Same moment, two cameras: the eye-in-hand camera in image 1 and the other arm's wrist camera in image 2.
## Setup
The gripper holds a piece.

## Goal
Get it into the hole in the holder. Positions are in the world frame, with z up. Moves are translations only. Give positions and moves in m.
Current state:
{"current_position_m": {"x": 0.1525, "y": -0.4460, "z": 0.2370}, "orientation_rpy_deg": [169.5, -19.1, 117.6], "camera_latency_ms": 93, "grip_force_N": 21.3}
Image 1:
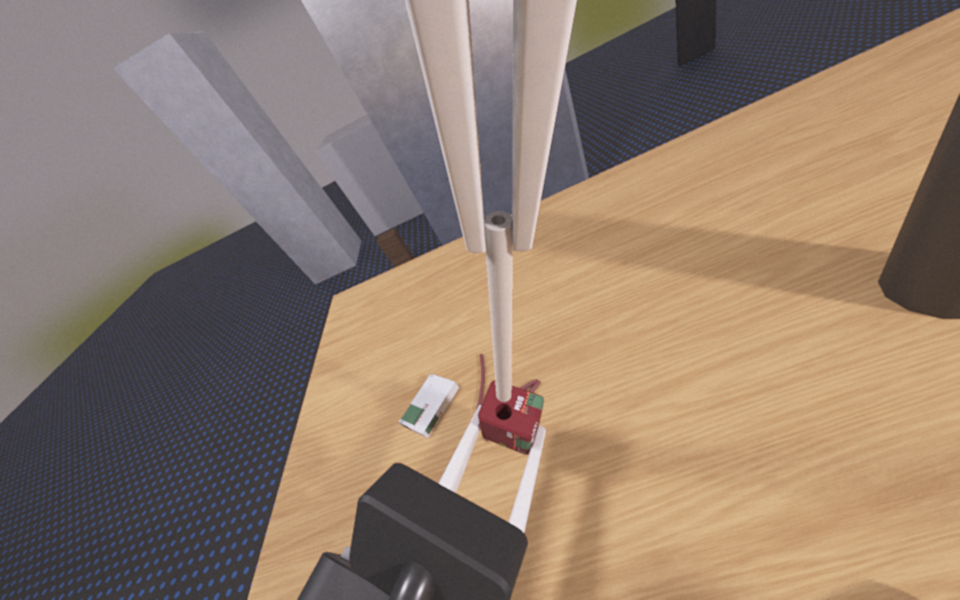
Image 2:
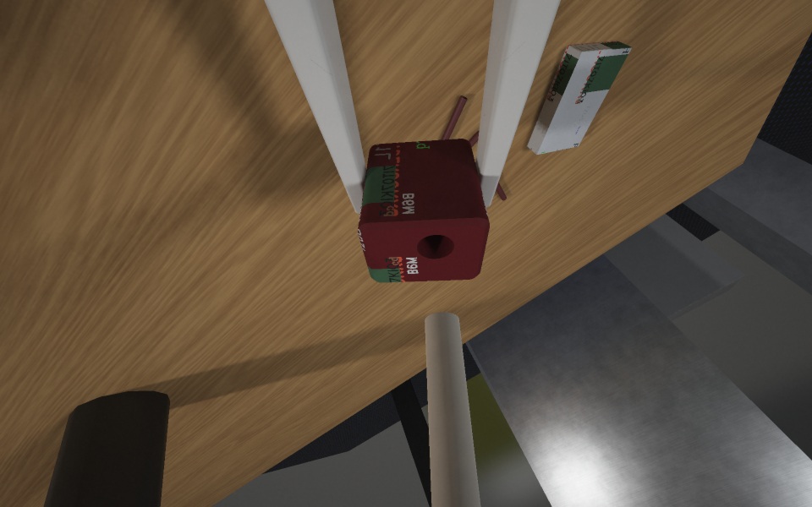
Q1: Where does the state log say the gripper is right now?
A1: {"x": 0.1525, "y": -0.4460, "z": 0.2370}
